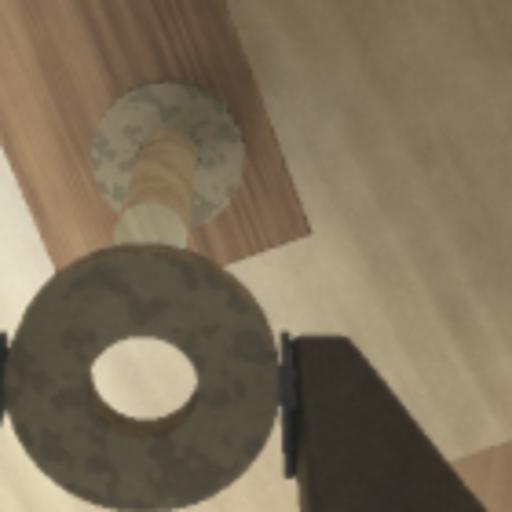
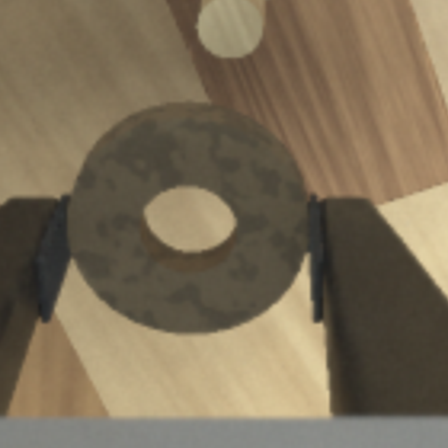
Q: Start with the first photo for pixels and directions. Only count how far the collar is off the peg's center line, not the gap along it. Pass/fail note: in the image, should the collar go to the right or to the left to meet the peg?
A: To the left
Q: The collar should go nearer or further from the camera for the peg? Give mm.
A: Further, 3 mm.
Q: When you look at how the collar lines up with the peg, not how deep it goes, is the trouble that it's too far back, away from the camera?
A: No
